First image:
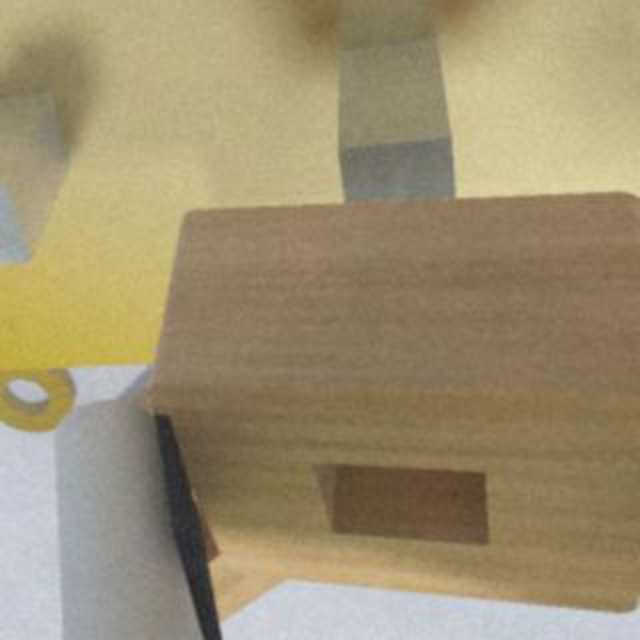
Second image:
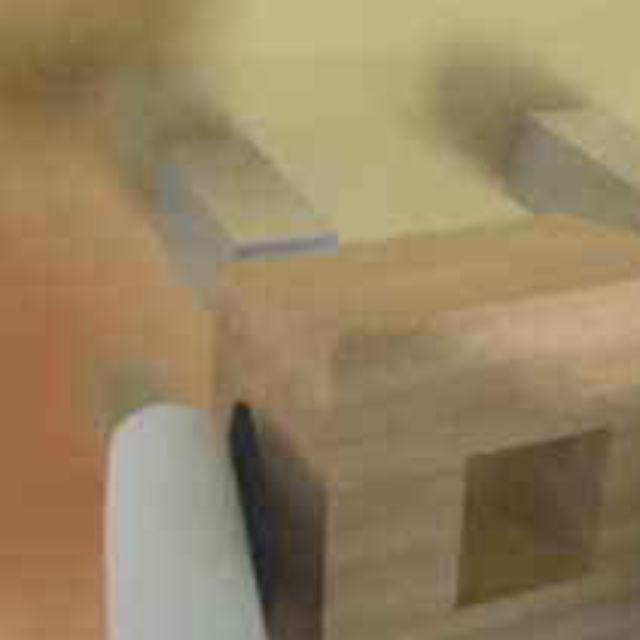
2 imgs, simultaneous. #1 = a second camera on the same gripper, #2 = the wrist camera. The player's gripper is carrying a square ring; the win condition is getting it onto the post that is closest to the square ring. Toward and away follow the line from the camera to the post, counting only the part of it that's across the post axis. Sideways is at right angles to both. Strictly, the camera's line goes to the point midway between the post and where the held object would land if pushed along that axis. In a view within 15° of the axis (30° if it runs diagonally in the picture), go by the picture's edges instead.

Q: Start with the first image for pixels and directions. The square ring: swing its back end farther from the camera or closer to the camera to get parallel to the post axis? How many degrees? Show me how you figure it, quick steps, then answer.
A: If it were straight, the square ring would be seen about 39° from end-on
It's seen about 55° from end-on
Its back end leans 55 - 39 = 16° farther from the camera, so its leading end points closer to the camera
Final answer: closer, 16°

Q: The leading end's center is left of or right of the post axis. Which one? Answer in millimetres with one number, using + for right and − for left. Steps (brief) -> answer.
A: Leading end at (407, 325), post at (398, 188)
Gap along the axis ≈ 28.2 mm
Pushed straight on, it lands at (398, 189)
Its miss has a component of 0.3 px right
Scale that way ≈ 8.24 px/mm
Offset = 0.3 / 8.24 = 0.0 mm
Final answer: 0.0

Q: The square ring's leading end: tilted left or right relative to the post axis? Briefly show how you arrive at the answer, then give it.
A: Leading end at (407, 325)
20 mm back along its center line: (402, 492)
If it were straight, that would be at (416, 459)
The difference has a component of 16.0 px left
At about 11.14 px/mm, that's 16.0 / 11.14 = 1.4 mm
Its back end leans asin(1.4 / 20) = 4° that way, so its leading end points right
Final answer: right

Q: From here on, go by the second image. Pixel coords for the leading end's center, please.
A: (389, 426)

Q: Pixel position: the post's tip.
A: (281, 288)

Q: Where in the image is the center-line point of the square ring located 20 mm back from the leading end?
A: (522, 511)

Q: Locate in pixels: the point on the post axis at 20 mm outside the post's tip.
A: (354, 381)

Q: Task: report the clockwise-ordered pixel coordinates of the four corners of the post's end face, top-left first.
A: (236, 246), (339, 235), (322, 326), (224, 338)

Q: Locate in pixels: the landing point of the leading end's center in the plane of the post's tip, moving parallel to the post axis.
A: (281, 287)

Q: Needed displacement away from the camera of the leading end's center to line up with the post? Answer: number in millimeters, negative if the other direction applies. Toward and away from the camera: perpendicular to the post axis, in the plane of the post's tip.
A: 0.1
